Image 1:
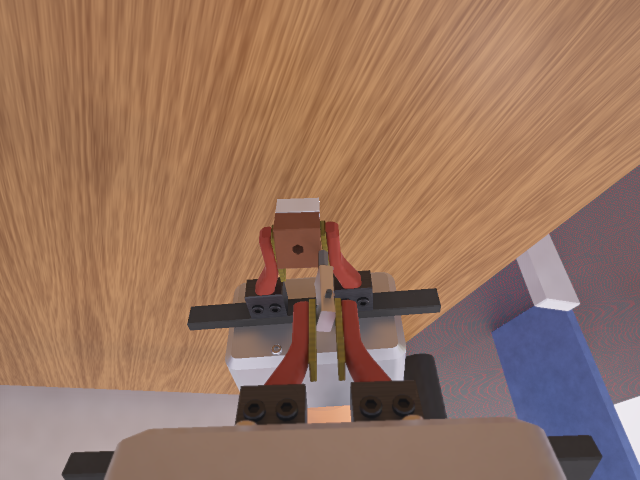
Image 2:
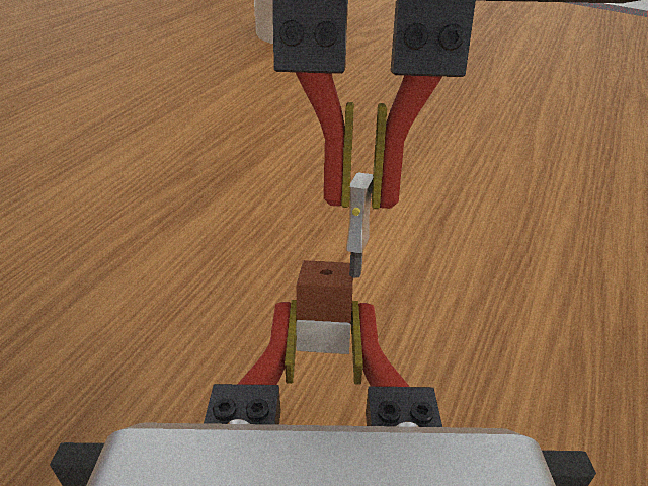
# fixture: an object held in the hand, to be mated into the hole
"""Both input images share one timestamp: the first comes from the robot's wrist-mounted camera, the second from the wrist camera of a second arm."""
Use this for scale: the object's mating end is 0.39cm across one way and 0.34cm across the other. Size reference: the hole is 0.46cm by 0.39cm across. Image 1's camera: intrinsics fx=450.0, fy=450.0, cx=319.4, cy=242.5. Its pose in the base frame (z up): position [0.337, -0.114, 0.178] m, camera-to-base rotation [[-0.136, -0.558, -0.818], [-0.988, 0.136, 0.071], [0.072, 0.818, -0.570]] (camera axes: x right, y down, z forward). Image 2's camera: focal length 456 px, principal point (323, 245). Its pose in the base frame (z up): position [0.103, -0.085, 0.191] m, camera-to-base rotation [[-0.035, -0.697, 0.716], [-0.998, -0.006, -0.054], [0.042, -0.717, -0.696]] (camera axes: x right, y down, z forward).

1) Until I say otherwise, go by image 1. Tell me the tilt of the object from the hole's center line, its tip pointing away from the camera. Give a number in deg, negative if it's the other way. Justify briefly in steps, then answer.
Tip at (322, 253)
30 mm back along its center line: (325, 317)
If it were straight, that would be at (324, 307)
The difference has a component of 11.6 px away from the camera
At about 2.36 px/mm, that's 11.6 / 2.36 = 4.9 mm
Its tail end leans asin(4.9 / 30) = 9° that way, so its tip points towards the camera
So: -9

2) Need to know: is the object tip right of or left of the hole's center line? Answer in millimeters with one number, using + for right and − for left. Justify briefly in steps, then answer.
Tip at (322, 253), hole at (297, 249)
Gap along the axis ≈ 0.4 mm
Pushed straight in, it lands at (322, 252)
Its miss has a component of 24.8 px right
Scale that way ≈ 2.69 px/mm
Offset = 24.8 / 2.69 = 9.2 mm
So: 9.2

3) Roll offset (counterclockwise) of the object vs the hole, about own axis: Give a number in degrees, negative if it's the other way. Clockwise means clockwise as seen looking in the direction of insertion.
-12

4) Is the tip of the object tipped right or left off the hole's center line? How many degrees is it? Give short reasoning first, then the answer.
Tip at (322, 253)
30 mm back along its center line: (325, 317)
If it were straight, that would be at (324, 307)
The difference has a component of 1.4 px right
At about 3.13 px/mm, that's 1.4 / 3.13 = 0.4 mm
Its tail end leans asin(0.4 / 30) = 1° that way, so its tip points left
So: 1° left
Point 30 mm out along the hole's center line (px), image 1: (295, 303)
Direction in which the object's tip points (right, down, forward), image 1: [-0.03, -0.68, 0.74]
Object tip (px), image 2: (355, 274)
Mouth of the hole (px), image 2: (326, 272)
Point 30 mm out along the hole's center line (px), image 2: (329, 179)
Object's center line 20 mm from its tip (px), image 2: (359, 218)
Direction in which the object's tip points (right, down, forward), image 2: [-0.02, 0.85, 0.52]
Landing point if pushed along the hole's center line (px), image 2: (355, 276)
